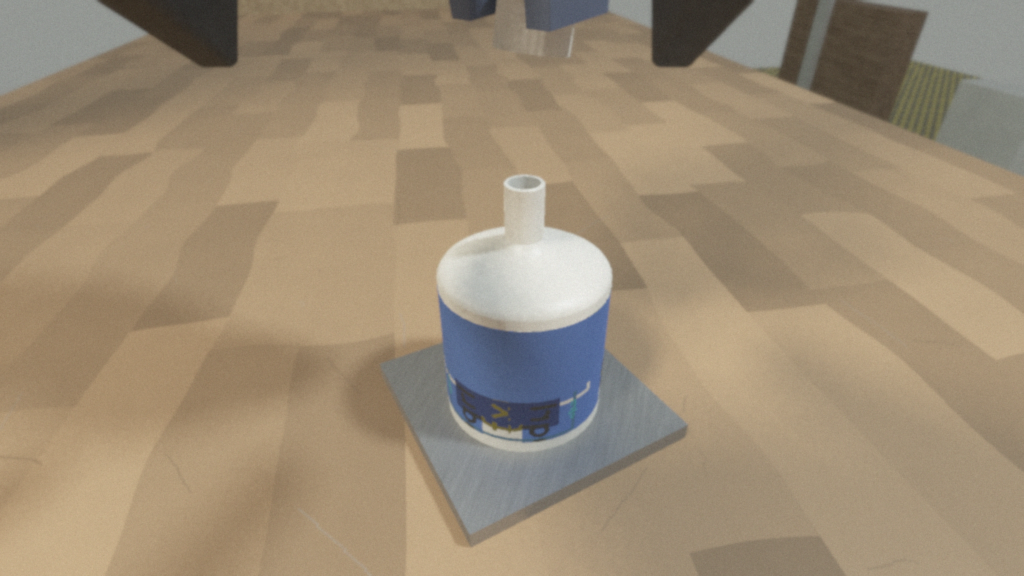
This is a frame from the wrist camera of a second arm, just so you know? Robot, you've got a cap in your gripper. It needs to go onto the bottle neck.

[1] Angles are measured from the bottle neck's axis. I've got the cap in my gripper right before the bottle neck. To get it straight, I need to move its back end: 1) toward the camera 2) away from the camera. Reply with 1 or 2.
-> 1
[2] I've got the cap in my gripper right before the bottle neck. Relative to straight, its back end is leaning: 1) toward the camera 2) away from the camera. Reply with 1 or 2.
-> 2
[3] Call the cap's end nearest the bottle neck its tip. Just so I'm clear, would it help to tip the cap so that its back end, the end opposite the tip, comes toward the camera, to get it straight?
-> Yes
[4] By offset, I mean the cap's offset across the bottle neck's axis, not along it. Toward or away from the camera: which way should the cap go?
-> Away from the camera
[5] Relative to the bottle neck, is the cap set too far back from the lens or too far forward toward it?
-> Too far forward toward the lens, 2.6 mm.
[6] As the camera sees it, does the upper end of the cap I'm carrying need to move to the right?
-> No
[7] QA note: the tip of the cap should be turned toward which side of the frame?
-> Right
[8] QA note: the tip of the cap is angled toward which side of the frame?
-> Left
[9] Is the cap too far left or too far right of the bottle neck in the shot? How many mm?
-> Right, 1.3 mm
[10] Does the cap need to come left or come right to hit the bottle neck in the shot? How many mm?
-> Left, 1.3 mm
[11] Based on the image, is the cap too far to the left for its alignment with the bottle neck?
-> No
